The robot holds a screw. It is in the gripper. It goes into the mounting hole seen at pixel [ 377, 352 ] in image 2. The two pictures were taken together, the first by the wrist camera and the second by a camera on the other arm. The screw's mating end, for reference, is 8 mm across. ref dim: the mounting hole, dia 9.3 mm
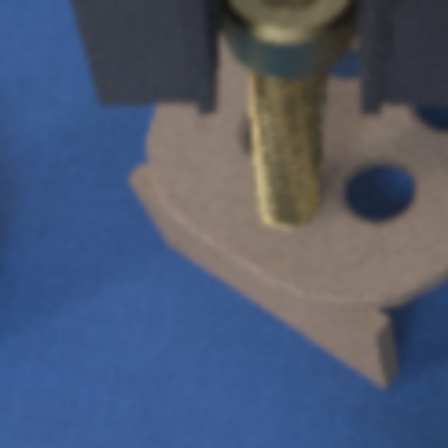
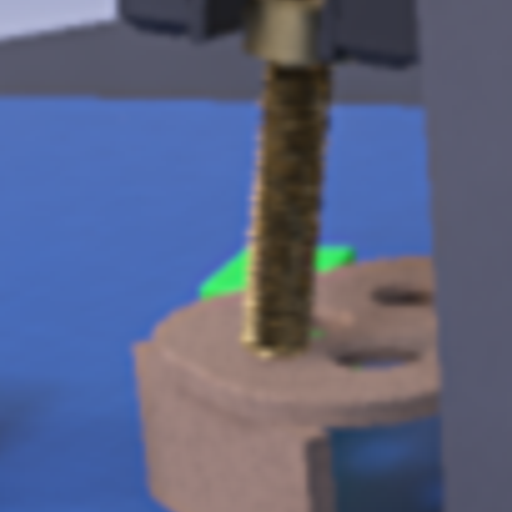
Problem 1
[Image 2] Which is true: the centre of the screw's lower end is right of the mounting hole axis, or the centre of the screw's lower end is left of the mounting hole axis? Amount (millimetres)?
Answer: 11.1 mm left

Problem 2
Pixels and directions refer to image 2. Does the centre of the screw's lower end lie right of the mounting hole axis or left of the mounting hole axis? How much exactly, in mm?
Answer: 11.1 mm left

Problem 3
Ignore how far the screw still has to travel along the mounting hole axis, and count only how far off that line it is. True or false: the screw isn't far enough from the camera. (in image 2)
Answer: False

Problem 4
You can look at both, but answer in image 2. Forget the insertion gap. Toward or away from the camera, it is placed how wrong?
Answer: Too far away from the camera

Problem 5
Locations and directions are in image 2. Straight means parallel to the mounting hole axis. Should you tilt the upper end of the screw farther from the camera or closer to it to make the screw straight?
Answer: farther

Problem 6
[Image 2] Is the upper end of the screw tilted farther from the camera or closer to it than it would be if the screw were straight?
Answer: closer

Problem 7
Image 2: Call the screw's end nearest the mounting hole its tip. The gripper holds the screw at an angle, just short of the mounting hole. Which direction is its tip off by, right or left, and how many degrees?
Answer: Left, 9.2 degrees

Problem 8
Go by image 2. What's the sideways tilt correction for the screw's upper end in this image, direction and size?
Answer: Left, 9.2°

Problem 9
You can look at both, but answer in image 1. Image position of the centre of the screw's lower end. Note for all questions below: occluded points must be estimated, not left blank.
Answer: [288, 203]

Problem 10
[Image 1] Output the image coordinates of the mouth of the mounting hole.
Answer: [379, 184]

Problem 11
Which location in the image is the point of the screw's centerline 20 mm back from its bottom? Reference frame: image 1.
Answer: [289, 107]

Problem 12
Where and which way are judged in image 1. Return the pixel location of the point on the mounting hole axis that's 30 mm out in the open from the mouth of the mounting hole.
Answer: [354, 30]

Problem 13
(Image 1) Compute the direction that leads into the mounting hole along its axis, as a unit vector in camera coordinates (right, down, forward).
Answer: [0.17, 0.30, 0.94]

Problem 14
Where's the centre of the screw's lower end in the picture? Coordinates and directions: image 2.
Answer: [275, 346]

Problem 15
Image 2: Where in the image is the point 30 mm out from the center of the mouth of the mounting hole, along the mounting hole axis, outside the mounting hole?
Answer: [359, 78]

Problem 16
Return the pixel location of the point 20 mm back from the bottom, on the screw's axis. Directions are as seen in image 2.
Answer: [290, 170]

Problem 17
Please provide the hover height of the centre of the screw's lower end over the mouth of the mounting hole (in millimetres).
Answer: 0.7

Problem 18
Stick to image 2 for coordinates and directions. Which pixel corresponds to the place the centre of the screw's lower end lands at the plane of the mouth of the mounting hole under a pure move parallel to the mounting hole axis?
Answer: [275, 353]

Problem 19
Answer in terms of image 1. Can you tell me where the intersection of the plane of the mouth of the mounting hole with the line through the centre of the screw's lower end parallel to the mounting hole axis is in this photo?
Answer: [289, 206]
